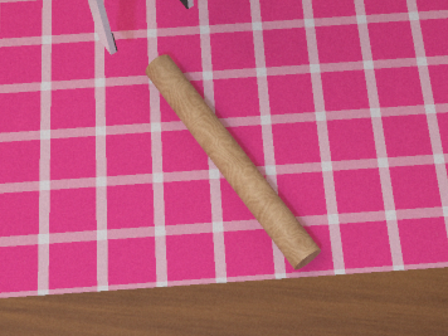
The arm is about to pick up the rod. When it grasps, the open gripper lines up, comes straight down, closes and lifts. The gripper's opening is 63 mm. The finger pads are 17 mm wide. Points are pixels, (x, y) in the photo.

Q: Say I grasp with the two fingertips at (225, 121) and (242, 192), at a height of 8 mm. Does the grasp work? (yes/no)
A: no
